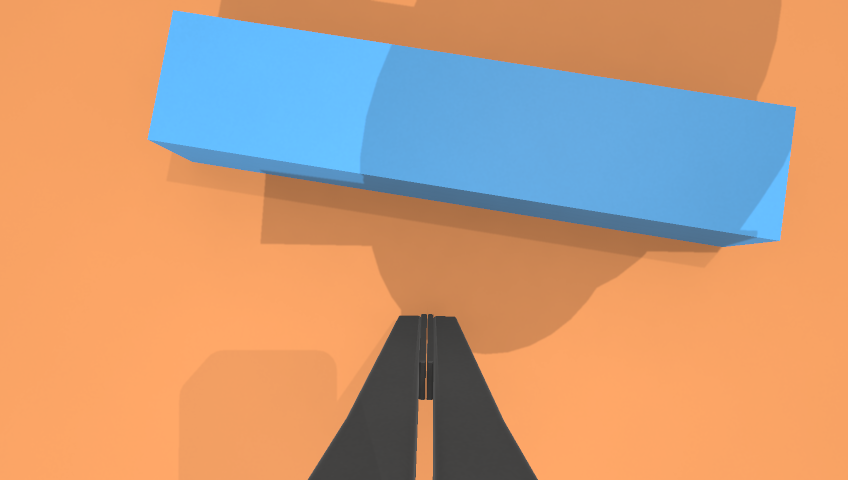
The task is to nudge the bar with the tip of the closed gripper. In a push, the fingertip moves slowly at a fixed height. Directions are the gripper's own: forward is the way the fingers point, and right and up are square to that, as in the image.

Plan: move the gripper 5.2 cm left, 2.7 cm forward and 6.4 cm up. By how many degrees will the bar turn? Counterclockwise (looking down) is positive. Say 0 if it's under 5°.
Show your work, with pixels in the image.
The push goes from (427, 331) to (229, 56).
In the image, it goes mostly up.
The center of mass is at (467, 137). Projected to the push's height, it's at (465, 144).
The push's line passes left of the center of mass.
Pushing up, left of the center of mass, turns it clockwise.
Answer: -20
